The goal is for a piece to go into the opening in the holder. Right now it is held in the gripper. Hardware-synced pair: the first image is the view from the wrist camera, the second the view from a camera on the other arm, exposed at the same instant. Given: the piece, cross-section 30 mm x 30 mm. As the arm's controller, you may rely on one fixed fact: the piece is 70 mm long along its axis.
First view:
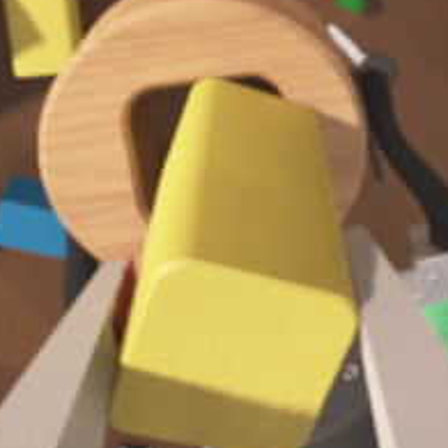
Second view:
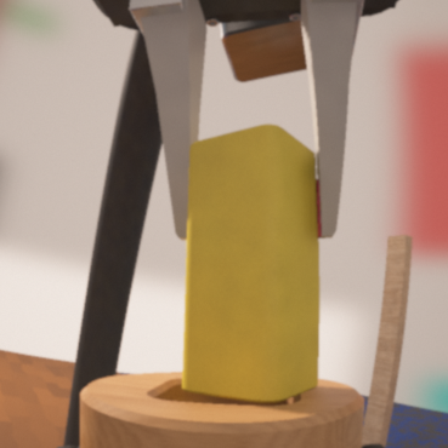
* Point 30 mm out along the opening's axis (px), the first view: (205, 226)
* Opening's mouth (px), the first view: (213, 155)
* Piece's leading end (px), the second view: (251, 389)
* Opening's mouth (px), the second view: (228, 390)
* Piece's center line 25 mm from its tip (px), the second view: (254, 300)
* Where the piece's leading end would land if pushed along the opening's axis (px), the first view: (240, 147)

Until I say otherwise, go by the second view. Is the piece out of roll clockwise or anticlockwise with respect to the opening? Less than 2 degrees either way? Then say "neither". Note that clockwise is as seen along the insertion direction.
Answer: Clockwise
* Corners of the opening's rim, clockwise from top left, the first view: (121, 94), (281, 75), (297, 212), (148, 233)

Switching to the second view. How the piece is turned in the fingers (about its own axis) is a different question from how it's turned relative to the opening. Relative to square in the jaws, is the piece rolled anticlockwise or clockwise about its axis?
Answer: Clockwise
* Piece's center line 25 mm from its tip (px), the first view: (238, 203)
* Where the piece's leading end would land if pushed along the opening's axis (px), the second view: (251, 390)
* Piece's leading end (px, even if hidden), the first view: (240, 147)
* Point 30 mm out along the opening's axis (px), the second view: (230, 283)
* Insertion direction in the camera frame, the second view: [-0.03, 0.96, -0.27]

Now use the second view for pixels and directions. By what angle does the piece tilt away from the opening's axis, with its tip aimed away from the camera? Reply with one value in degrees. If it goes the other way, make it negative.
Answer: 0.0
